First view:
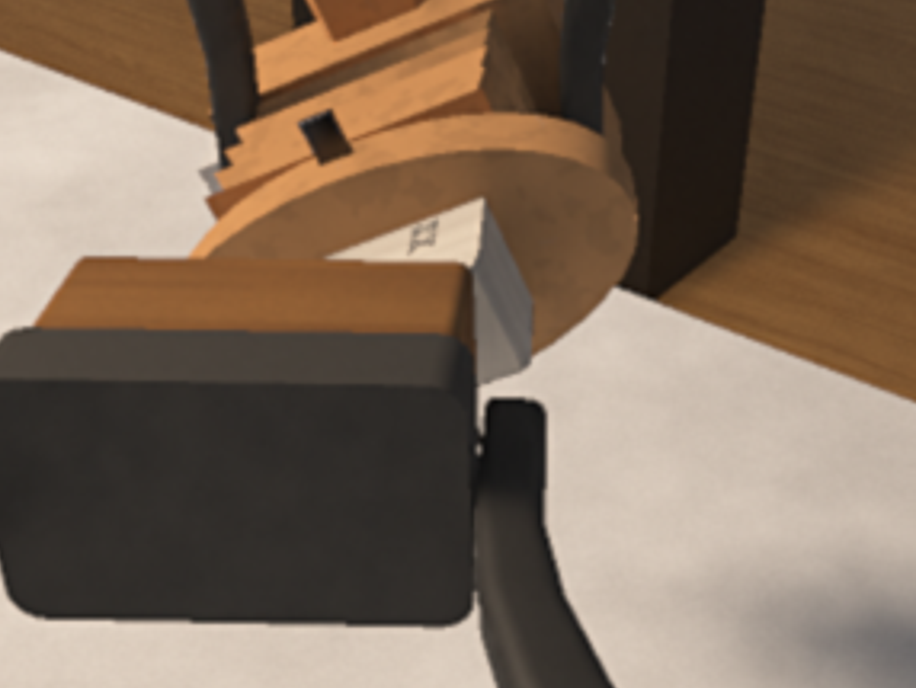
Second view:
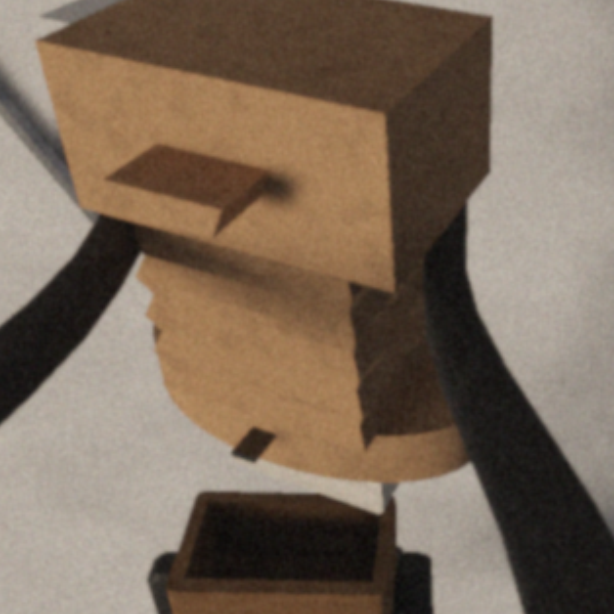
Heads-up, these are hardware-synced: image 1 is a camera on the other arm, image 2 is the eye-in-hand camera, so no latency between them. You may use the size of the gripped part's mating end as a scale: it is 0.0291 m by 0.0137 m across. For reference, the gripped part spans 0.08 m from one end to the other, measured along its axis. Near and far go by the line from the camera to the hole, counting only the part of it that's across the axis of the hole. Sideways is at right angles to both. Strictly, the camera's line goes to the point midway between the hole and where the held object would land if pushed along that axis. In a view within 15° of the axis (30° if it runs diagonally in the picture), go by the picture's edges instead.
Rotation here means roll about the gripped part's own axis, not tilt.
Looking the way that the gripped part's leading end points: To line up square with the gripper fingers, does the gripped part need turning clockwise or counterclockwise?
counterclockwise
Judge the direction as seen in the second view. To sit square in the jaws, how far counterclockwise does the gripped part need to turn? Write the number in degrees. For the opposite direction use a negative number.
22
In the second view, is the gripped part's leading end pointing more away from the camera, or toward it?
away
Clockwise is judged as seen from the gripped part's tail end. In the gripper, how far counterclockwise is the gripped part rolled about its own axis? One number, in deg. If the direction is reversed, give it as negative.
-22
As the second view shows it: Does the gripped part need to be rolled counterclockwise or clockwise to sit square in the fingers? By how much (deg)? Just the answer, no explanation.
22 deg counterclockwise
